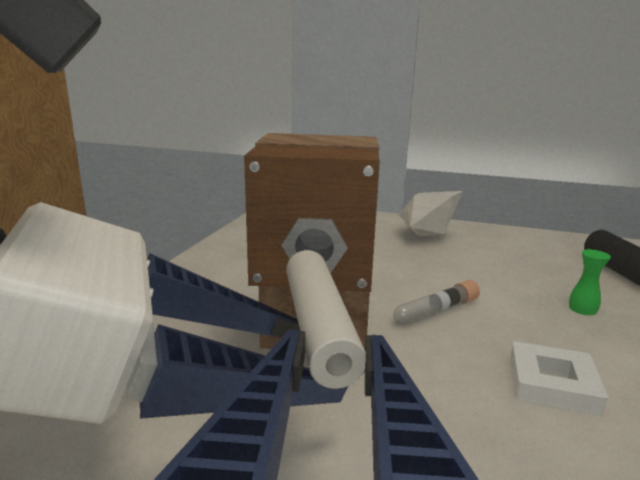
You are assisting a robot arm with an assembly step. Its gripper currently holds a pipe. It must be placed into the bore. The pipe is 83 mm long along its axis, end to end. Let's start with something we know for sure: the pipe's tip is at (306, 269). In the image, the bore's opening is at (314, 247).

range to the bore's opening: 25.6 cm
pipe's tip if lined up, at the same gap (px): (310, 262)
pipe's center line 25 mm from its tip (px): (313, 290)
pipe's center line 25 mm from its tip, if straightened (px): (300, 291)
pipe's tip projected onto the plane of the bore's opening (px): (310, 253)
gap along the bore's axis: 0.0207 m
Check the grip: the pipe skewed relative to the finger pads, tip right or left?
left
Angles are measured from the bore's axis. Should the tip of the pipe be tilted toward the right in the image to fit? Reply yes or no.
yes
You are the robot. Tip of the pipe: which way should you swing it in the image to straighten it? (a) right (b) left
a
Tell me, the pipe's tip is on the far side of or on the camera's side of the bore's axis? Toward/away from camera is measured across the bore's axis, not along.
far side
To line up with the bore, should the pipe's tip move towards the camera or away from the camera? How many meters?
towards, 0.0042 m
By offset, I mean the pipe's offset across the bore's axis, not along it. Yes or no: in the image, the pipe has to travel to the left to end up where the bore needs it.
No
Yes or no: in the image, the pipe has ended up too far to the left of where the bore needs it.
Yes
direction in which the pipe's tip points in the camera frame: [-0.16, -0.33, 0.93]
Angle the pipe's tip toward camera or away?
toward
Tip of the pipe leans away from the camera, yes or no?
Yes
